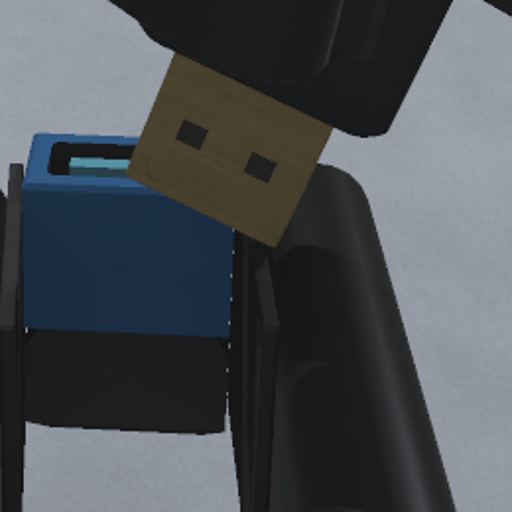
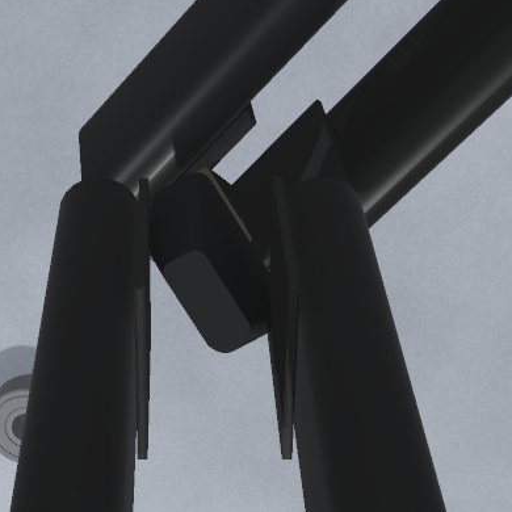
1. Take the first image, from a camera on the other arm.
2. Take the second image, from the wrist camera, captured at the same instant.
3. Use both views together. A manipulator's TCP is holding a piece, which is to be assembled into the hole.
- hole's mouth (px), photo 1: (131, 161)
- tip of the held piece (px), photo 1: (206, 199)
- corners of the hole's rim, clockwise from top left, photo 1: (52, 141), (214, 148), (212, 181), (45, 174)
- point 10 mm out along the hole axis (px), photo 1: (132, 44)
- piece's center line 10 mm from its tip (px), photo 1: (256, 88)
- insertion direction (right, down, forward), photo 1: [0.00, 0.87, 0.50]
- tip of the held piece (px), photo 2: (215, 209)
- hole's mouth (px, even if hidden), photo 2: (199, 262)
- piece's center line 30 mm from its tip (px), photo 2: (206, 298)
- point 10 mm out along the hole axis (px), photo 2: (210, 306)
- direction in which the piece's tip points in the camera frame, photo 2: [0.08, -0.30, 0.95]
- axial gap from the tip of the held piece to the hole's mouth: 2 mm
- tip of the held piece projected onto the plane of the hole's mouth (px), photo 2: (213, 201)
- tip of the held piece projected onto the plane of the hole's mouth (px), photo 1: (205, 222)
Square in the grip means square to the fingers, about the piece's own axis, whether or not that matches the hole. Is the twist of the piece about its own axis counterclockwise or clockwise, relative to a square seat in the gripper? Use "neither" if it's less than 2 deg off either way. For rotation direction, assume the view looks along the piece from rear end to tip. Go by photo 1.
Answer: counterclockwise
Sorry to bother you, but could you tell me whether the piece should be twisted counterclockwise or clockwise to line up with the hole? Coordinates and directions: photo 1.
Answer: Counterclockwise
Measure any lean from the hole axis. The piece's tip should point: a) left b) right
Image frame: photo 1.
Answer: b
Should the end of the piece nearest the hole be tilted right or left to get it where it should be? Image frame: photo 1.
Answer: right
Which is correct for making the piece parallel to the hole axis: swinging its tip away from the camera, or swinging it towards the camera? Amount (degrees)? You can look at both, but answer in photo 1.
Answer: towards, 4 deg
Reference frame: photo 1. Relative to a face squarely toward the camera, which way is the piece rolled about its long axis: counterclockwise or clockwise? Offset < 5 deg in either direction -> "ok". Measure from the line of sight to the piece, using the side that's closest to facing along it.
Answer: ok
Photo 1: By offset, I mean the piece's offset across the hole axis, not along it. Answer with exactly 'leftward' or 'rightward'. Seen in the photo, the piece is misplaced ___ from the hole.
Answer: rightward
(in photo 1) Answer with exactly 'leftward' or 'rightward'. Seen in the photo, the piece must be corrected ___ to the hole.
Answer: leftward
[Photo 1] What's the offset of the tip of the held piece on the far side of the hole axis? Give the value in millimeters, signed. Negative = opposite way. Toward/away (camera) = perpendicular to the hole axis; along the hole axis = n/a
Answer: -9
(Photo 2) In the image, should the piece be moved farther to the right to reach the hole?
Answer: No
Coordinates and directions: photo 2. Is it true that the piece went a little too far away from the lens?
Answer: No
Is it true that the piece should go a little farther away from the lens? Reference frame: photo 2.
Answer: Yes
